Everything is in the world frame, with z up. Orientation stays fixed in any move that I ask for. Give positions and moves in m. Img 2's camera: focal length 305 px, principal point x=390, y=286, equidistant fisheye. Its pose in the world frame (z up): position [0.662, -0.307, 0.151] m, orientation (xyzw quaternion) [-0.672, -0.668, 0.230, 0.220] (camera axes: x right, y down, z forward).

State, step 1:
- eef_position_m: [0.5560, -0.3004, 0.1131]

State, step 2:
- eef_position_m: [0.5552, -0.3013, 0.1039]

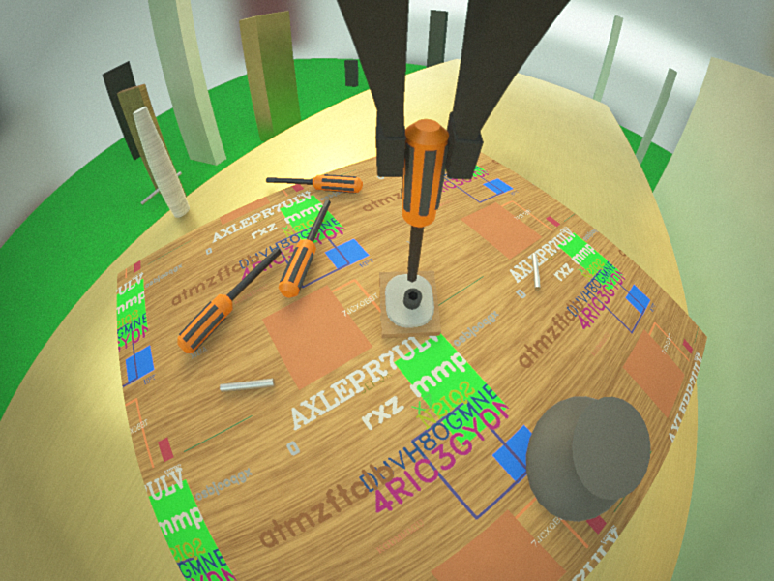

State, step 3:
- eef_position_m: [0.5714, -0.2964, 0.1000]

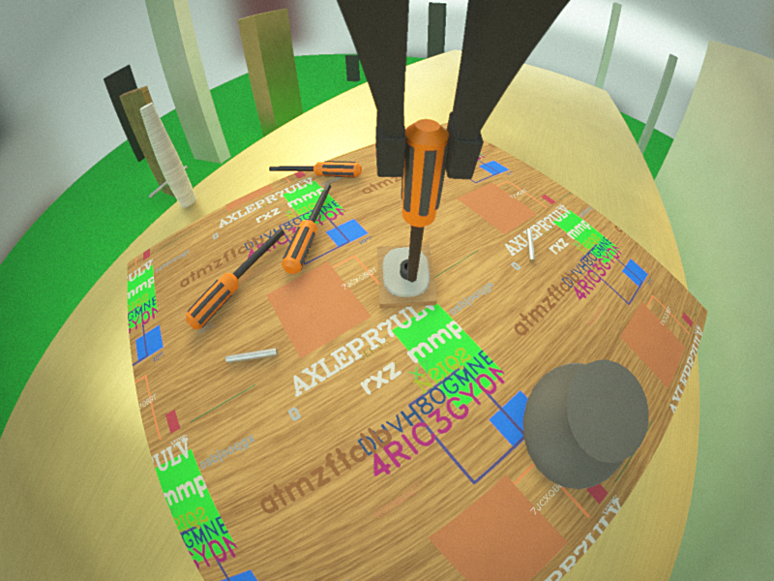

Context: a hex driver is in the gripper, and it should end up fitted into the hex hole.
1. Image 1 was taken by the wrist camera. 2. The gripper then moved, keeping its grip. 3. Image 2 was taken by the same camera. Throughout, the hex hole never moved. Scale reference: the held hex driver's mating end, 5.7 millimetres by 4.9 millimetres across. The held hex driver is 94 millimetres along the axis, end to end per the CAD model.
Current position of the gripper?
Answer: [0.5714, -0.2964, 0.1000]
